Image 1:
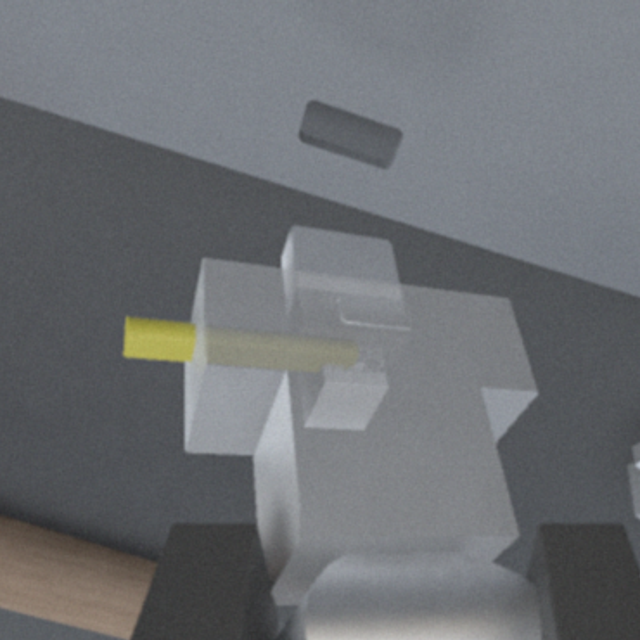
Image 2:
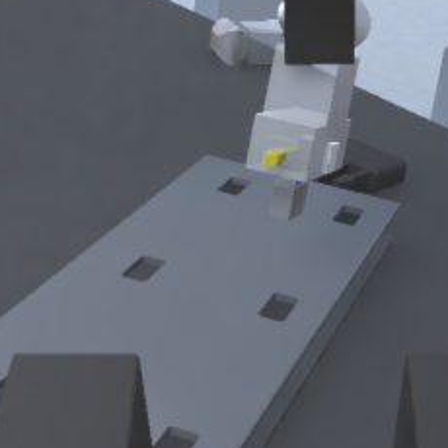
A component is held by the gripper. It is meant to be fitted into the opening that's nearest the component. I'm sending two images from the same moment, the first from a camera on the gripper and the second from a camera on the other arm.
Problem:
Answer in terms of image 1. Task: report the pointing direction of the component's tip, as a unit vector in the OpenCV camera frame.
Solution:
[-0.16, -0.84, 0.53]
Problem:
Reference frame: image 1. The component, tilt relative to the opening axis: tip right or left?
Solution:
left
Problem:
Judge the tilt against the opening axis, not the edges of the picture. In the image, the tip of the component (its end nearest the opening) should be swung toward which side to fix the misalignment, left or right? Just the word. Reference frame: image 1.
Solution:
right
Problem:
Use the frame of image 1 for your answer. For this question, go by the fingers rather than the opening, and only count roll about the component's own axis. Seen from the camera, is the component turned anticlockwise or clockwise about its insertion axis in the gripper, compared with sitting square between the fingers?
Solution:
Clockwise
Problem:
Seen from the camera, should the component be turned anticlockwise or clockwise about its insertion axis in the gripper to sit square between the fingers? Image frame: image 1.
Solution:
Anticlockwise
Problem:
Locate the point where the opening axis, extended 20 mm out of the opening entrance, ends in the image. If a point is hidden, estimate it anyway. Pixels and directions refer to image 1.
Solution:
(336, 224)
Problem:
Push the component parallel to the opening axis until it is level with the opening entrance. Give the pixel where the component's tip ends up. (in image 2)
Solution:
(272, 304)
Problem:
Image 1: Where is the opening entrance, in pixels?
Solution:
(350, 136)
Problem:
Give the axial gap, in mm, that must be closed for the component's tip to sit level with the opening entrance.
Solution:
26.6 mm
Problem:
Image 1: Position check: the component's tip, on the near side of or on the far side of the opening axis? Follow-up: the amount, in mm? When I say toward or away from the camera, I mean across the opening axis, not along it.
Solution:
near side, 1.8 mm
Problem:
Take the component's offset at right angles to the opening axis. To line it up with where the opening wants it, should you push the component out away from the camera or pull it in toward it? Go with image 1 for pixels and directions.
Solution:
Push out
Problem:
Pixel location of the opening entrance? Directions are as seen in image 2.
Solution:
(278, 306)
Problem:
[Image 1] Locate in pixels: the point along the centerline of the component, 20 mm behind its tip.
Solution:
(356, 378)
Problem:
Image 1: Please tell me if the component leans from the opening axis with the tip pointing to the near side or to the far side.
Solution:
near side
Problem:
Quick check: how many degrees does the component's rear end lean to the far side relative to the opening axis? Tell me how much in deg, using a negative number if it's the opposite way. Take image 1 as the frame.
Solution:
2
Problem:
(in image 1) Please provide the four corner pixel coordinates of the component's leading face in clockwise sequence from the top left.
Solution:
(293, 225), (388, 240), (375, 269), (283, 256)
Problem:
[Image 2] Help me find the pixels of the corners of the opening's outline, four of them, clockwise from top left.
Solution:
(274, 291), (300, 299), (283, 322), (256, 315)
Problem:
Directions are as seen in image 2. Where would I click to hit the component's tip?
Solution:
(285, 214)
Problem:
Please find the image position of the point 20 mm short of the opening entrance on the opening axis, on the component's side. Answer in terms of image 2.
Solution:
(288, 239)
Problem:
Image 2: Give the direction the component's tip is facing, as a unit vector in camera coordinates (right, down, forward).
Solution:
[-0.19, 0.96, 0.19]
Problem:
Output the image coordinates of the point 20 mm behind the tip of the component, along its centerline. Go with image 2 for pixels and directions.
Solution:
(301, 139)
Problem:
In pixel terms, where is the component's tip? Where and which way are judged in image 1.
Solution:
(336, 248)
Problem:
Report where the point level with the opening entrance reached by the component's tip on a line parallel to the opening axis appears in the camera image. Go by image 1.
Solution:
(355, 126)
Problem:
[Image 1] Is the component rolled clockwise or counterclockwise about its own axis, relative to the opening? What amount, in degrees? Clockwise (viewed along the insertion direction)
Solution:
clockwise, 1°
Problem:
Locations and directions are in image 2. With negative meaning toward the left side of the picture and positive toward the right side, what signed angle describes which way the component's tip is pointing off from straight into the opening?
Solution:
-3°
